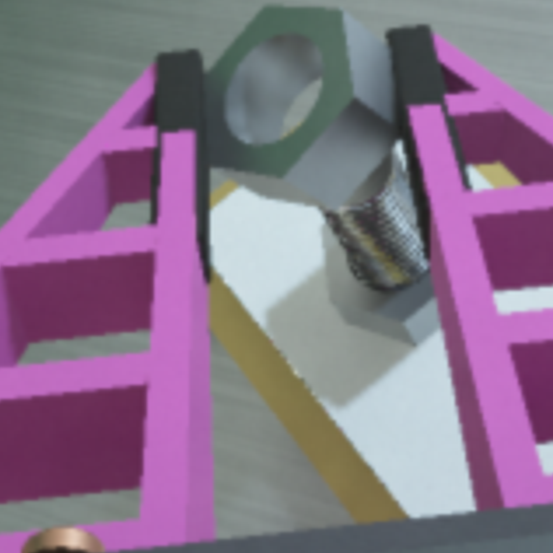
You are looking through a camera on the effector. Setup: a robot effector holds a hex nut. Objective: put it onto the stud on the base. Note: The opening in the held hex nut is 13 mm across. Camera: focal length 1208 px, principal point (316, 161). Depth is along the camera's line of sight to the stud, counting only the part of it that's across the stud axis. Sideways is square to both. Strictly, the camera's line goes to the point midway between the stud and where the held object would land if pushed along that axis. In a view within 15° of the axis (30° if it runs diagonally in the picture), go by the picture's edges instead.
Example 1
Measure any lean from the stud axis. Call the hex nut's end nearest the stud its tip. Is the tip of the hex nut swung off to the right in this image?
Yes.
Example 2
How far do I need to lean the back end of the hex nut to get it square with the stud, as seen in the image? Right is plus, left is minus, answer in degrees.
19°
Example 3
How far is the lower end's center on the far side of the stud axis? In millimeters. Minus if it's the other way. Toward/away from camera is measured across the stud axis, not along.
0
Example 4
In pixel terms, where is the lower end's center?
(326, 125)
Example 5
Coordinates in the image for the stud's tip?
(349, 164)
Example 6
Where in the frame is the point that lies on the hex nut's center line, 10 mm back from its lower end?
(274, 88)
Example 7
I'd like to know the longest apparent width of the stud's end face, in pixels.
96 px
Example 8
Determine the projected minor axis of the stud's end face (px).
82 px
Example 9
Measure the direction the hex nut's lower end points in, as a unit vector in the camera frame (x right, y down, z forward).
[0.57, 0.37, 0.74]
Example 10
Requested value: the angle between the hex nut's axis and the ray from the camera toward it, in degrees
43°
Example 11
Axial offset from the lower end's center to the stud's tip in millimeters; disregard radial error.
10 mm
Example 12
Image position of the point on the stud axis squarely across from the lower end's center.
(328, 123)
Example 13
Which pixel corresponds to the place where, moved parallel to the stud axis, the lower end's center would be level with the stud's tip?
(348, 166)
